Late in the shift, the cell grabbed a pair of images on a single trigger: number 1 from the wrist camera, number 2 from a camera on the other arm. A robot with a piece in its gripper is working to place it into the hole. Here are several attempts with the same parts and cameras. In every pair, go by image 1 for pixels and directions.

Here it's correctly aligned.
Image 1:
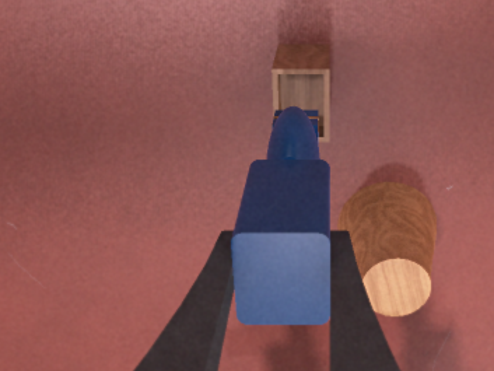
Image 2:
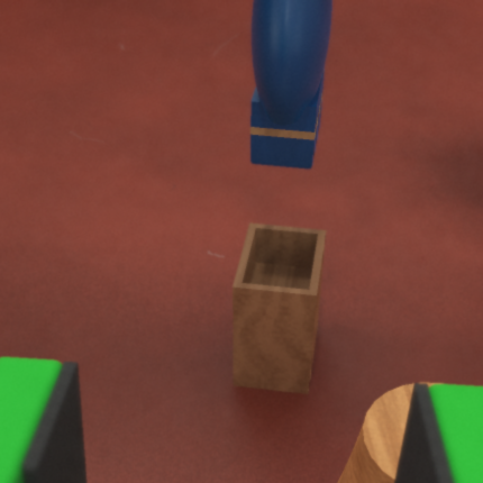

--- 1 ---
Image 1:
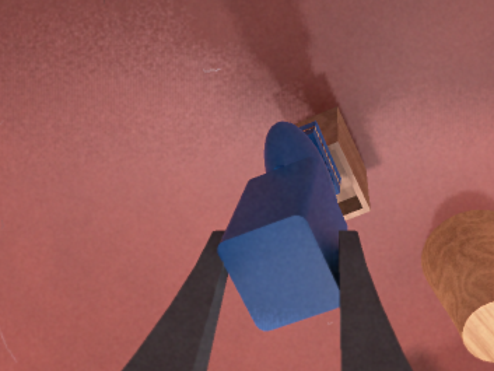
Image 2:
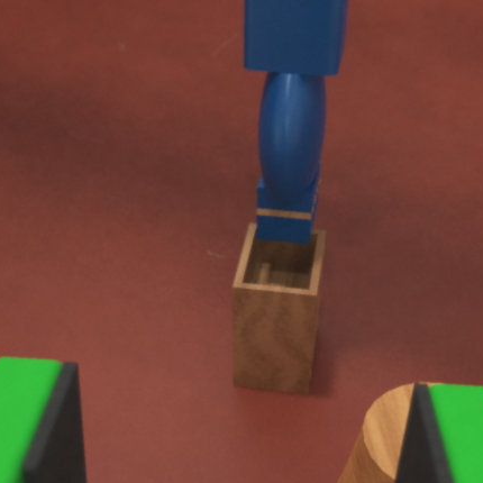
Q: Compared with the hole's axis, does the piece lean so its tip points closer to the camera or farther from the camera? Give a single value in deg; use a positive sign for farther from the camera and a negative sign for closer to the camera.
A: 5
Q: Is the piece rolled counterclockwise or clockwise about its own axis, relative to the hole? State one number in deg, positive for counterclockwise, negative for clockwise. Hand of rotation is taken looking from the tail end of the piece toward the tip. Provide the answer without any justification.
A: -1
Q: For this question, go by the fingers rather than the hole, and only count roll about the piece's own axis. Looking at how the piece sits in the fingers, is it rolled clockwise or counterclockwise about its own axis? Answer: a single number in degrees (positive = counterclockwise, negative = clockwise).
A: 23
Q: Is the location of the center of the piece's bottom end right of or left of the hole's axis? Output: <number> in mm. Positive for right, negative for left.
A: -5
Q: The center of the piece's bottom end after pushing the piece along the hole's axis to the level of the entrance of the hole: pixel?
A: (310, 154)
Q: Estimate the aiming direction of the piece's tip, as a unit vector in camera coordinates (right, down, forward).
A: [0.05, -0.38, 0.92]
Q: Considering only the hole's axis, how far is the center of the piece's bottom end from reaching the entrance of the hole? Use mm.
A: 1 mm

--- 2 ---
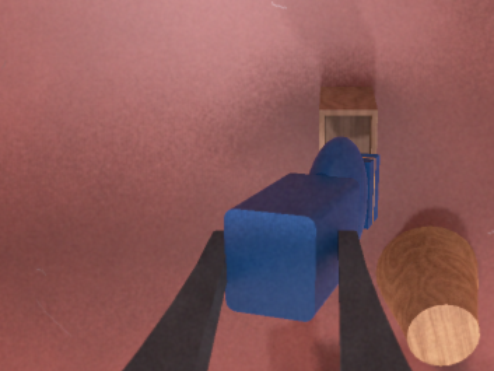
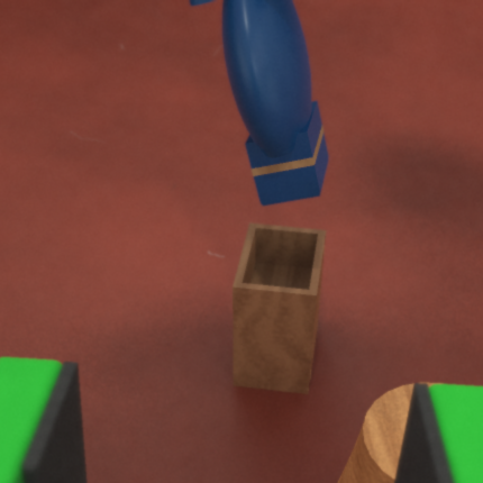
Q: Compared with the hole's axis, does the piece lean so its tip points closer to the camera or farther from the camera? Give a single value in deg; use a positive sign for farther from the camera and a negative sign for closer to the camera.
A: 10
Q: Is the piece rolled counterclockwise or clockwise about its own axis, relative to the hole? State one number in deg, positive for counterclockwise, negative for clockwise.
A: 0
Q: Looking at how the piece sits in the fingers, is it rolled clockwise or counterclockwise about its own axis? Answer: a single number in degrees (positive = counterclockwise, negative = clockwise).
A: -1
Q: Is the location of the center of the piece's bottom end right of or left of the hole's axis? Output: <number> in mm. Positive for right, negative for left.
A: 2
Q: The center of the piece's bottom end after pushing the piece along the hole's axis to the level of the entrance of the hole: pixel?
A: (356, 159)
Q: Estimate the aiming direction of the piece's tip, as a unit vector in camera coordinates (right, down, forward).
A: [0.28, -0.24, 0.93]
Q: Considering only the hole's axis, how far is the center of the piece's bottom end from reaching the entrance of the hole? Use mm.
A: 21 mm

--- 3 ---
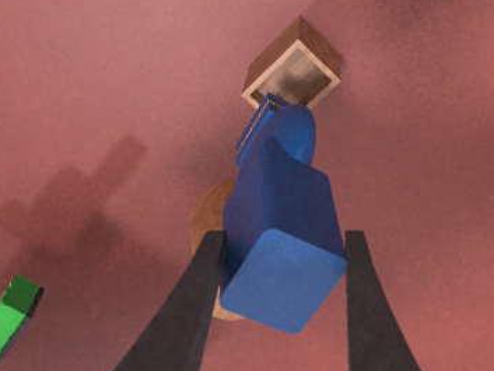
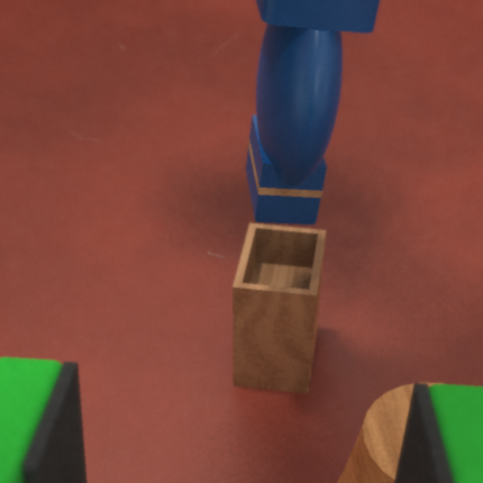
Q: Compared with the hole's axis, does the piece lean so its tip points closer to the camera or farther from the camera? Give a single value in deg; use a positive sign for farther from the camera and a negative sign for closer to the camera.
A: -2
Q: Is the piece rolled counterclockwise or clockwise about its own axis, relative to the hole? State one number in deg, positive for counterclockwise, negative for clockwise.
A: 14
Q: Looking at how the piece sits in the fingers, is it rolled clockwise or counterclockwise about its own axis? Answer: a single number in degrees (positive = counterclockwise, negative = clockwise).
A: -32
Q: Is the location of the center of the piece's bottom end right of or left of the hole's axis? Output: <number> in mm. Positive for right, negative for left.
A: -5
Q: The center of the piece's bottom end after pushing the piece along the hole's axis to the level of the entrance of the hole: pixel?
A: (273, 102)
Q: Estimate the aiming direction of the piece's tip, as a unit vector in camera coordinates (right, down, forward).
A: [-0.11, -0.52, 0.85]
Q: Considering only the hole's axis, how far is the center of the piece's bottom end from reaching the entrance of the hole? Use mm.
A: 20 mm
